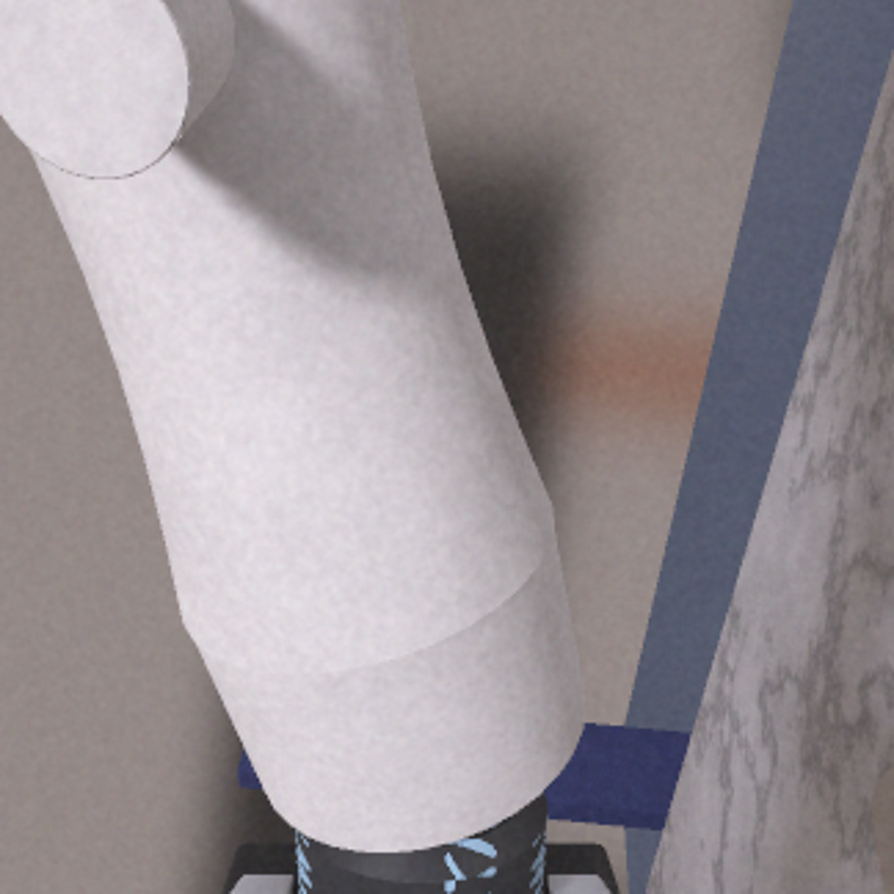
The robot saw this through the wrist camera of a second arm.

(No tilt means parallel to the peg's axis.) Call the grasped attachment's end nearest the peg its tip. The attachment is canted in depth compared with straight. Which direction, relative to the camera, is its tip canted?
Away from the camera
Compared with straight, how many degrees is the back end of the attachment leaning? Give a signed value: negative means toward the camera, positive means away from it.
-11°
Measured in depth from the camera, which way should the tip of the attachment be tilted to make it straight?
Toward the camera
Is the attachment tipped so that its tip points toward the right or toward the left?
Its tip points toward the right.
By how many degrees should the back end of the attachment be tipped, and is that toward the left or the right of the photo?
13°, toward the right.
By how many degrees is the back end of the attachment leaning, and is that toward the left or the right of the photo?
13°, toward the left.
